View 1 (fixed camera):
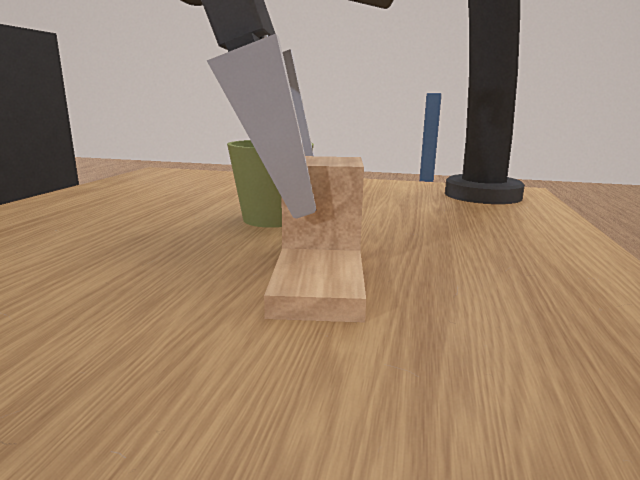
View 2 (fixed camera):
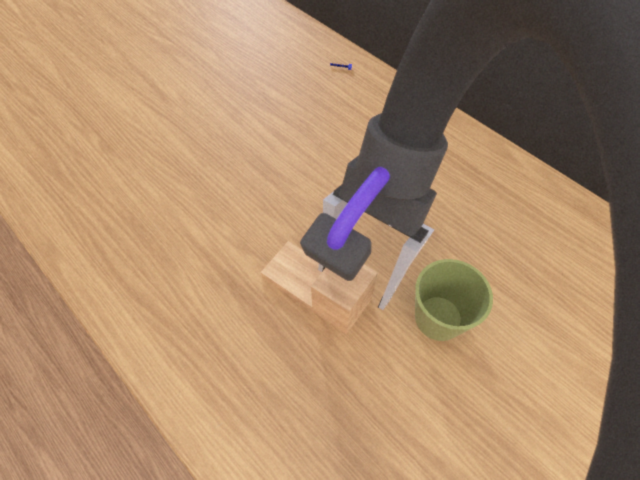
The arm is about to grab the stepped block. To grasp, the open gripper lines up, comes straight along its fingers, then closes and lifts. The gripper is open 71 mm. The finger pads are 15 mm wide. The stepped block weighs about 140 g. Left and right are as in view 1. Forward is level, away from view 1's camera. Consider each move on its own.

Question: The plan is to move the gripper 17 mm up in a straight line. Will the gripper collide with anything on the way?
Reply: No.

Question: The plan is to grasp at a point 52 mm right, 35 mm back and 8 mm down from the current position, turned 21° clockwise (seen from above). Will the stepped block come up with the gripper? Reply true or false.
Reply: false

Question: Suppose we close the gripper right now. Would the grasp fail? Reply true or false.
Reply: false

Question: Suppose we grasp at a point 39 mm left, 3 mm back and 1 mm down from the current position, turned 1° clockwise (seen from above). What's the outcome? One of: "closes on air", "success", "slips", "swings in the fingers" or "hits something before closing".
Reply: closes on air

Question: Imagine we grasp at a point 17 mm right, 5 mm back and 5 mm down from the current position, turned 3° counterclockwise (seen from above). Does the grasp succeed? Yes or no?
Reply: Yes

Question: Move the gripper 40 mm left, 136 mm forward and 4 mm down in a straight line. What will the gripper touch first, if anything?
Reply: The stepped block
